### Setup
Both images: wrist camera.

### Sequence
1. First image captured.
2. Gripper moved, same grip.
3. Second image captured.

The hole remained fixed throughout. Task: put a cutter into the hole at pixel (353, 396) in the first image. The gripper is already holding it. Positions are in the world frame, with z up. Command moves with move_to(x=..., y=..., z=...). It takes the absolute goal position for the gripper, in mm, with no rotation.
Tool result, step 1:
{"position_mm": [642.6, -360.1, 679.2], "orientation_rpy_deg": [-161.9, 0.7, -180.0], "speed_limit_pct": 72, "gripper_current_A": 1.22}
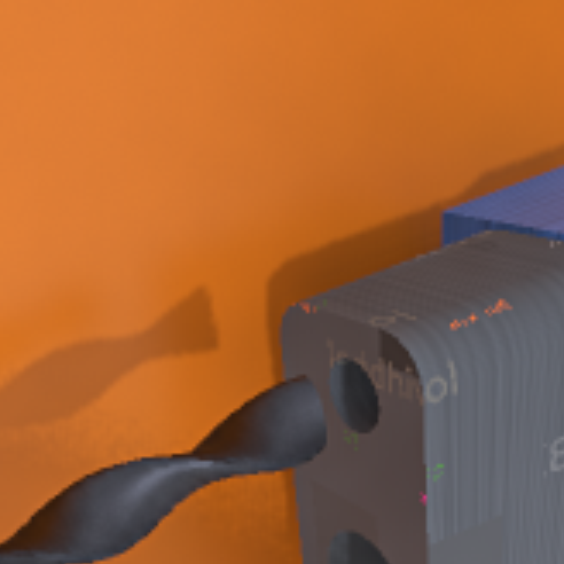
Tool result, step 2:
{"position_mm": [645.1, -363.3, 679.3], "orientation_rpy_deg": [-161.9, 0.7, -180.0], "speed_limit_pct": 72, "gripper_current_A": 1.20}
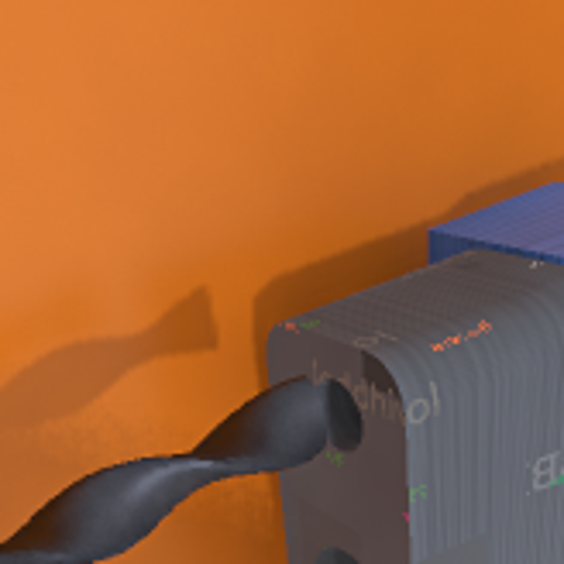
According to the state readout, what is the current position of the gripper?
[645.1, -363.3, 679.3]
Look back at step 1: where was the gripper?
[642.6, -360.1, 679.2]
